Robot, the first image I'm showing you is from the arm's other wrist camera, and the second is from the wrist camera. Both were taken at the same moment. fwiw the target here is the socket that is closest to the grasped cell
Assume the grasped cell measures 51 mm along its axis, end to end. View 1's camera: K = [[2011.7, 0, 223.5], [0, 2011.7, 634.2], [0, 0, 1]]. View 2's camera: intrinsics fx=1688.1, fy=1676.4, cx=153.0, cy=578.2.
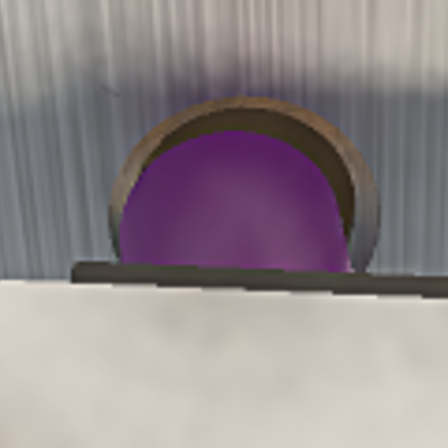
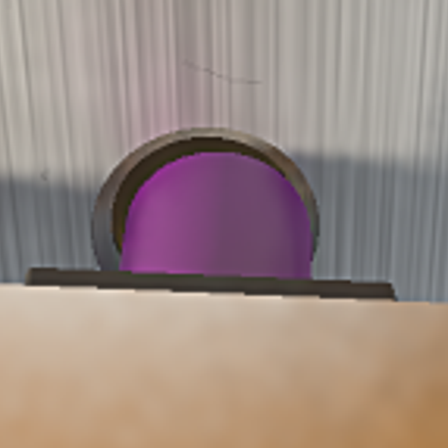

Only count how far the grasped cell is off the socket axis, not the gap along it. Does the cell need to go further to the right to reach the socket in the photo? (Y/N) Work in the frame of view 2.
N
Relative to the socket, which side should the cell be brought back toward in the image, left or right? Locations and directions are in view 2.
Left
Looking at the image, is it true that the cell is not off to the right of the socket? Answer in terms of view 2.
No
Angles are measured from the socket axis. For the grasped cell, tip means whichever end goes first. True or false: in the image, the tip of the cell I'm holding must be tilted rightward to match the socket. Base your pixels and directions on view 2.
False
